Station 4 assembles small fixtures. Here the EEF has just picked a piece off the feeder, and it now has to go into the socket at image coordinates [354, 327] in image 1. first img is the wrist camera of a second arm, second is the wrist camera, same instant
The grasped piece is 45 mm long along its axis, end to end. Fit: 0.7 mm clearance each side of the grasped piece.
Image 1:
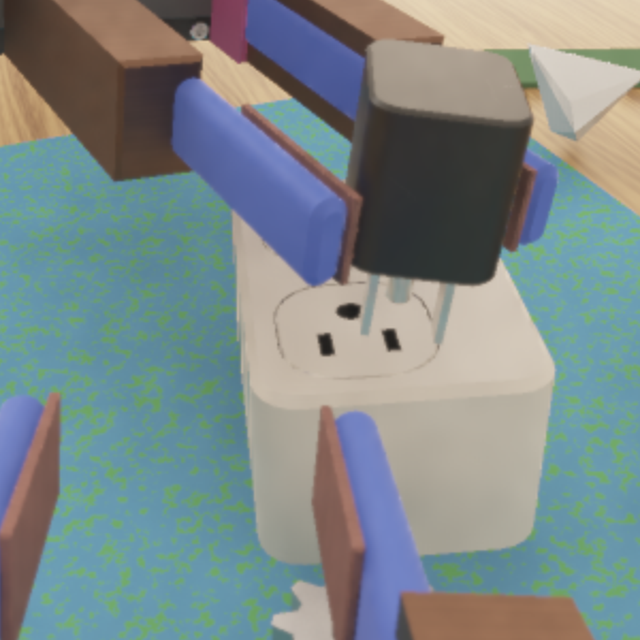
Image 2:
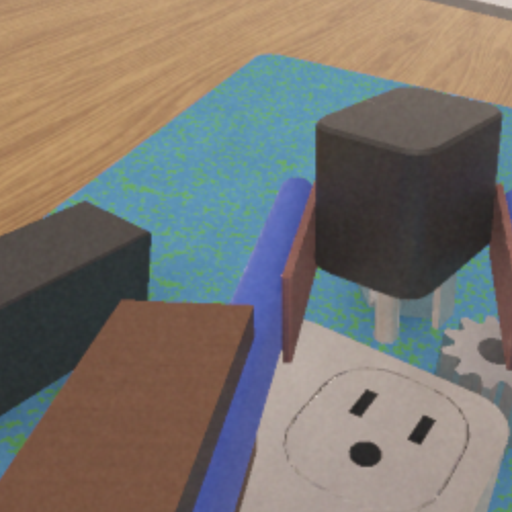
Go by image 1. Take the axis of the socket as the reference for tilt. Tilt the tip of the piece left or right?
Right

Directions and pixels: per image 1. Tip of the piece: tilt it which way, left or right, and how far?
8° to the right

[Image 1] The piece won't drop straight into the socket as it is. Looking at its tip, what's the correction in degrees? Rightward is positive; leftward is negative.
+8°

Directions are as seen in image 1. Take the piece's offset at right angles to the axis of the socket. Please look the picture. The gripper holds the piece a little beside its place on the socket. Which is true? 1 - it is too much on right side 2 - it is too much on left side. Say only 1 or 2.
1

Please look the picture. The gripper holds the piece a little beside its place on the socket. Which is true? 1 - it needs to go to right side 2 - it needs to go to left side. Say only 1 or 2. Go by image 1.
2

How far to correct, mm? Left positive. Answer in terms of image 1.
8 mm

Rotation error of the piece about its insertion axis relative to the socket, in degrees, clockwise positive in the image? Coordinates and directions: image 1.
+8

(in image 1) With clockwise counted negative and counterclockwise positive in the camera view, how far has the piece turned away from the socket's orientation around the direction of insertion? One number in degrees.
-8°

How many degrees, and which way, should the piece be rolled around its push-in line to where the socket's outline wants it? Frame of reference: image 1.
8° counterclockwise.

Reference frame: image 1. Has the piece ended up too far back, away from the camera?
No
